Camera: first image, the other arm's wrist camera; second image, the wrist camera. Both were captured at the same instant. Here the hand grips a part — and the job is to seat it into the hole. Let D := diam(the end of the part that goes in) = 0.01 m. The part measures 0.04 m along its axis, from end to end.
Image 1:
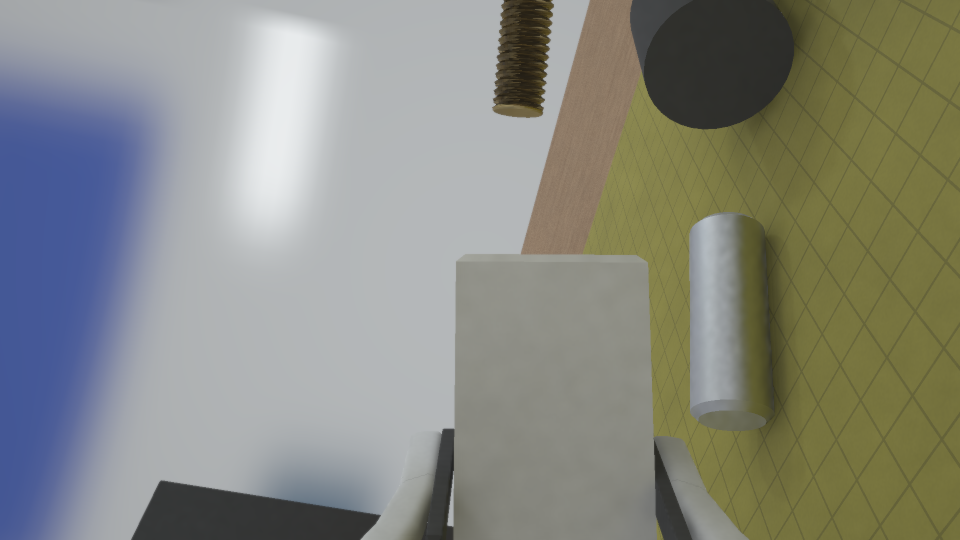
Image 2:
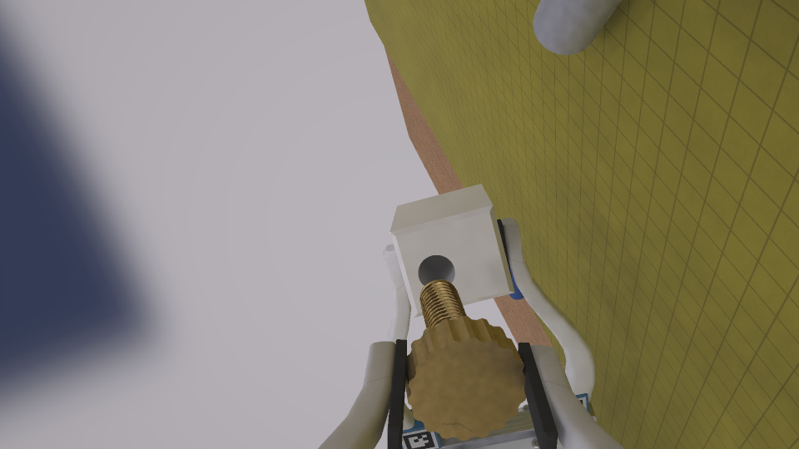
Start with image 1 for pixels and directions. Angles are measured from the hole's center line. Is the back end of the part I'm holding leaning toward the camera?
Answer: Yes.
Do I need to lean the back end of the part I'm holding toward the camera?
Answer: No.
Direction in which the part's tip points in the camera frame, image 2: [-0.09, -0.36, 0.93]
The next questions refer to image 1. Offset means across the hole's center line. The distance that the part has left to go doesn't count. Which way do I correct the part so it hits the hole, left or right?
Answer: left
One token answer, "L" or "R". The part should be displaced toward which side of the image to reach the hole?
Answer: L
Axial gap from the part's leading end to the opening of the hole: 29.5 mm
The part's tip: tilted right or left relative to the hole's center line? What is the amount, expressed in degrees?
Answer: 6° left
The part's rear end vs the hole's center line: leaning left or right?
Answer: Right
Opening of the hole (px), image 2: (436, 272)
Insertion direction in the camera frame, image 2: [0.05, -0.20, 0.98]
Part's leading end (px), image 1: (517, 113)
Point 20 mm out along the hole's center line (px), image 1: (514, 158)
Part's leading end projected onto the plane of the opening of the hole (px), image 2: (437, 265)
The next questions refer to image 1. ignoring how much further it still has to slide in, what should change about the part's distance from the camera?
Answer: make it closer
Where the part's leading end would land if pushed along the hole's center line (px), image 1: (518, 267)
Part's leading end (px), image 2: (438, 296)
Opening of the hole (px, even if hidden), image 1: (514, 265)
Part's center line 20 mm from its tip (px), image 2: (451, 337)
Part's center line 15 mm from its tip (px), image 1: (525, 33)
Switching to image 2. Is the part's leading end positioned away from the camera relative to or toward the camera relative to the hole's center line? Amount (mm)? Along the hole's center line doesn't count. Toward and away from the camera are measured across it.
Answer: 2.4 mm toward
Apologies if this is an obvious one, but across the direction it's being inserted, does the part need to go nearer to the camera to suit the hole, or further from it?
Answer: further
